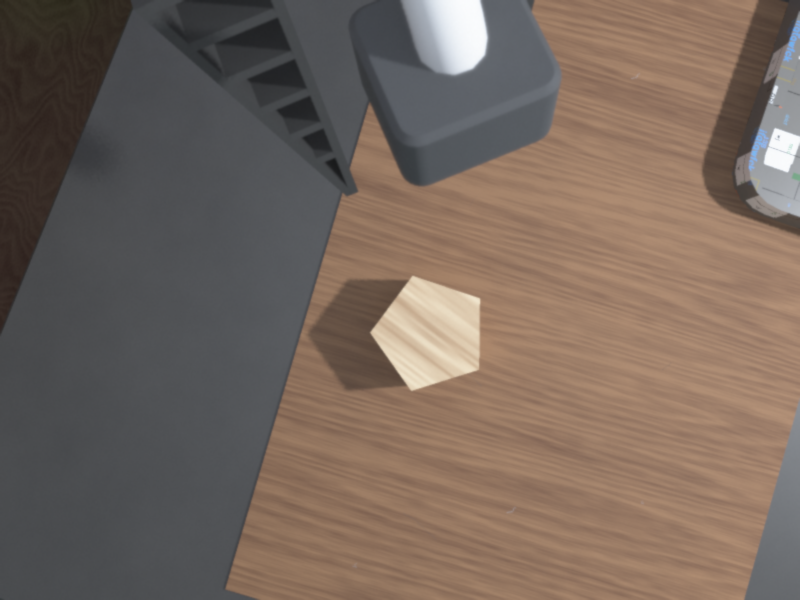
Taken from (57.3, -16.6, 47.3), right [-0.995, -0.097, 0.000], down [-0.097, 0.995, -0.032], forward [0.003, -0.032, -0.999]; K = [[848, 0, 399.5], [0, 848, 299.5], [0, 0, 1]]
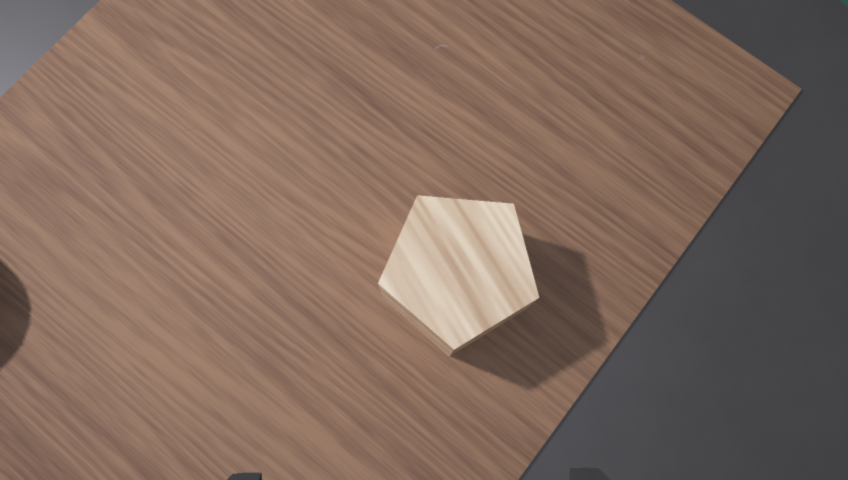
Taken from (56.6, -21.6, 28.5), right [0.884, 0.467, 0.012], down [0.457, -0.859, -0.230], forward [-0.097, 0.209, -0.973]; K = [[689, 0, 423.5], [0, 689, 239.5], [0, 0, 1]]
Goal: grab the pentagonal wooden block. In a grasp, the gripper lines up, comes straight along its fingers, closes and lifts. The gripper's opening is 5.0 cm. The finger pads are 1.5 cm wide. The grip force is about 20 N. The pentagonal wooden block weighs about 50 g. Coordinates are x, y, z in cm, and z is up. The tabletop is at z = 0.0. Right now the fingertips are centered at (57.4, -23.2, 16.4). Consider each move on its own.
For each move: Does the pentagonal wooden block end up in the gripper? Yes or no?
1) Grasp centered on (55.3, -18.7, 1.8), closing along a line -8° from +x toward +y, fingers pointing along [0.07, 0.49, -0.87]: Yes
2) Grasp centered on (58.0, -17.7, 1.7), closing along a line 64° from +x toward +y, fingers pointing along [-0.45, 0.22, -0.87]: Yes
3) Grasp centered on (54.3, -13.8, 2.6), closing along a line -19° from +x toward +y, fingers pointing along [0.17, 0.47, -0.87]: No
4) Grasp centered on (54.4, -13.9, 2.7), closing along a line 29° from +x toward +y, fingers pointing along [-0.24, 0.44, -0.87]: Yes
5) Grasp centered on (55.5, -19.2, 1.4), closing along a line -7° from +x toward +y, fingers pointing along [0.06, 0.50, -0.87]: Yes
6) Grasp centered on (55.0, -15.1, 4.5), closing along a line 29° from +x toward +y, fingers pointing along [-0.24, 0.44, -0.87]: No
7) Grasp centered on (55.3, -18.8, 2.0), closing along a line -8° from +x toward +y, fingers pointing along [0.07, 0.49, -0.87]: Yes
